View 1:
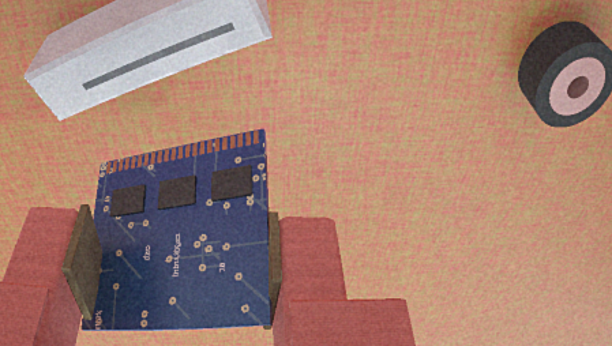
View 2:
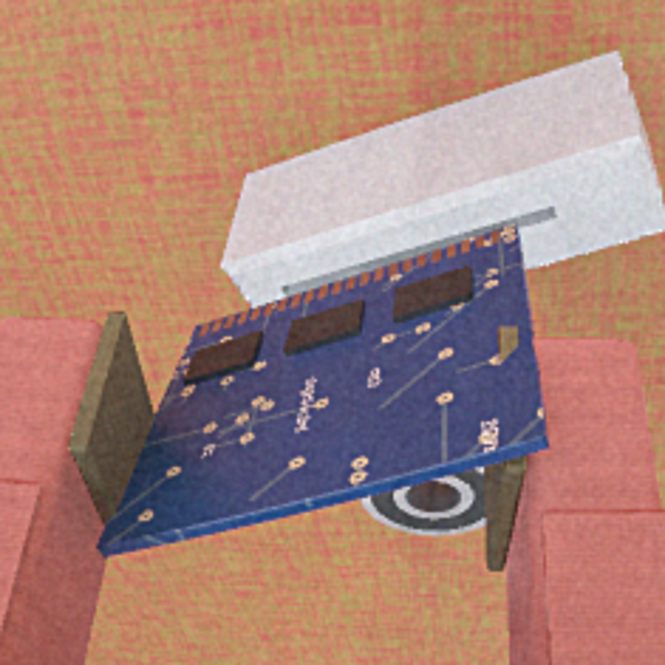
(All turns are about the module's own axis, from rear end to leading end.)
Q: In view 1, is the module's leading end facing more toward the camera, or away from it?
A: away
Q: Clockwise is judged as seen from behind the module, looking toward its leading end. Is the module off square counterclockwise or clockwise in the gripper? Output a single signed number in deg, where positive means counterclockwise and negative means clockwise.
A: 22
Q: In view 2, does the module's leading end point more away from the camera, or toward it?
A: away
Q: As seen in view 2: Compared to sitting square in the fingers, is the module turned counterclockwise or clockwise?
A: counterclockwise
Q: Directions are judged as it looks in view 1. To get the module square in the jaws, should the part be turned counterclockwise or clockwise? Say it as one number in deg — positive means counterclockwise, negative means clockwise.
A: -22
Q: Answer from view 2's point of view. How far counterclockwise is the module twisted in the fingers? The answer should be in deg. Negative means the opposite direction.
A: 22
